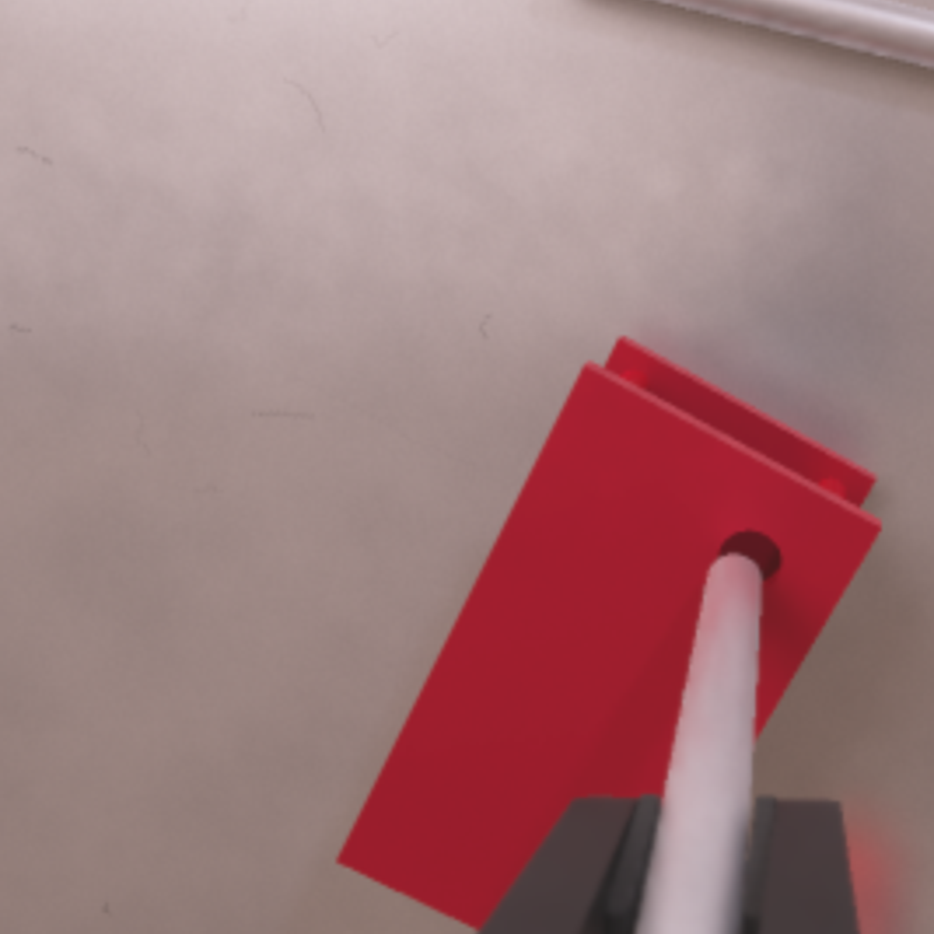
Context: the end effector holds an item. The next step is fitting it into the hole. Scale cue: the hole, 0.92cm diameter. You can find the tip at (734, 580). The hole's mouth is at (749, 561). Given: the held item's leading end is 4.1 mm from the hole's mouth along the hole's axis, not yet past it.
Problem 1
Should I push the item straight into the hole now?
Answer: No. Shift the item 1 mm right and 2 mm toward the camera. Then slide it straight in.

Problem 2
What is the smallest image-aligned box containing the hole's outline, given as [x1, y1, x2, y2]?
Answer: [717, 530, 781, 592]

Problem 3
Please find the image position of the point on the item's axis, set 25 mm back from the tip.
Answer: (727, 636)

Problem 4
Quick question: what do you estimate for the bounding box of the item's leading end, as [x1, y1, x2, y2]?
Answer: [707, 554, 761, 606]

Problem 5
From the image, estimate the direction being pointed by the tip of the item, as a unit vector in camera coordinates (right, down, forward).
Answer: [-0.01, -0.28, 0.96]

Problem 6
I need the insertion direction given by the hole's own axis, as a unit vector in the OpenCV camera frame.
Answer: [0.03, -0.30, 0.95]

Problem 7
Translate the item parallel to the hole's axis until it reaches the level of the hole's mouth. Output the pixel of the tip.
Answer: (736, 572)

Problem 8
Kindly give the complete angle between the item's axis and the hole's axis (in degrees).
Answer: 3
